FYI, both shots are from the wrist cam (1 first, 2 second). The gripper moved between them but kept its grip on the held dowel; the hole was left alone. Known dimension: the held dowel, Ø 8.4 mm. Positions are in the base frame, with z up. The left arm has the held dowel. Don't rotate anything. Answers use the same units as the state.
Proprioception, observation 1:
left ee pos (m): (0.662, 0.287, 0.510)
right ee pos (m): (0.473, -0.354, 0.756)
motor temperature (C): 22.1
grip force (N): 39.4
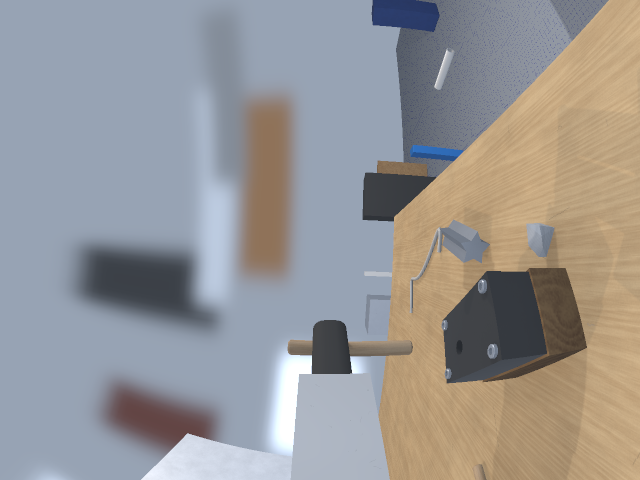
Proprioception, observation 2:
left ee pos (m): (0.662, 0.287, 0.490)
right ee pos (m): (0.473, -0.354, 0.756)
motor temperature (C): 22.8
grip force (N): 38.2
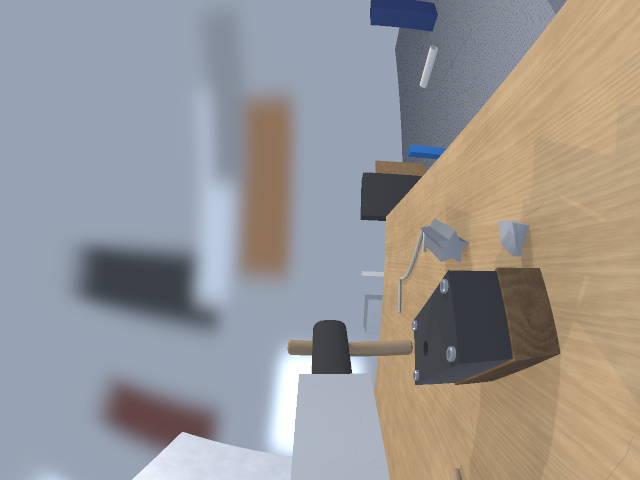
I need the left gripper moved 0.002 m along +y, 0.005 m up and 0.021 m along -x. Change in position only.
(-0.021, 0.002, 0.005)
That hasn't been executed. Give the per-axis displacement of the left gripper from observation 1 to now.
(0.000, 0.000, -0.020)
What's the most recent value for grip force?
38.2 N
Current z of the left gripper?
0.490 m
